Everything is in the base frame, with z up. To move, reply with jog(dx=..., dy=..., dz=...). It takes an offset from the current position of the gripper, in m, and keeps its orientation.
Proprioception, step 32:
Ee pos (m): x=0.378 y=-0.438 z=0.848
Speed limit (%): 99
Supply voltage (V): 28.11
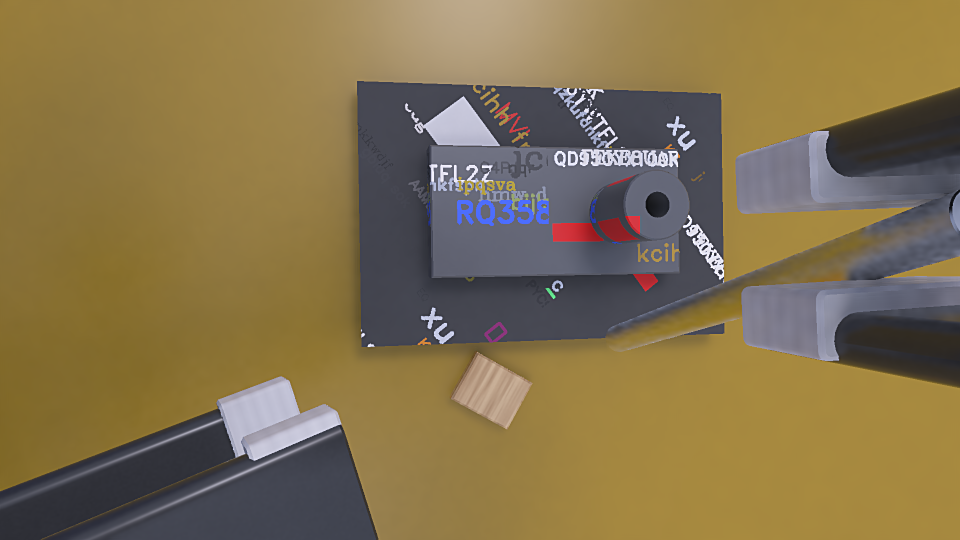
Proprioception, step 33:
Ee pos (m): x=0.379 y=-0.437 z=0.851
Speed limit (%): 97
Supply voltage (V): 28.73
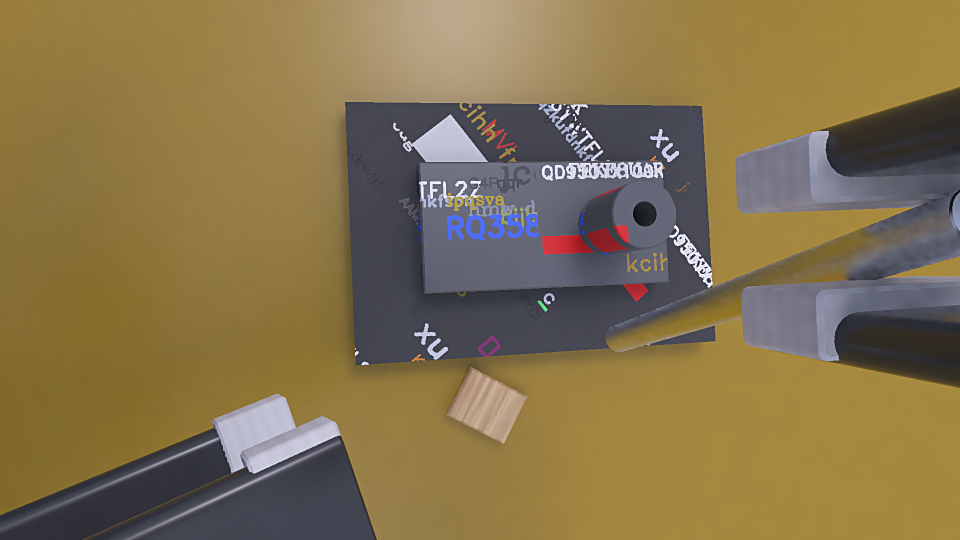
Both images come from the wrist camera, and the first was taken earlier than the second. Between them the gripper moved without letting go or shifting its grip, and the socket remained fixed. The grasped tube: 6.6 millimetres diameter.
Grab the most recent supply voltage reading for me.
28.73 V

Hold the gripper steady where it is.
jog(dx=0.000, dy=0.000, dz=0.000)

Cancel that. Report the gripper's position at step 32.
x=0.378 y=-0.438 z=0.848
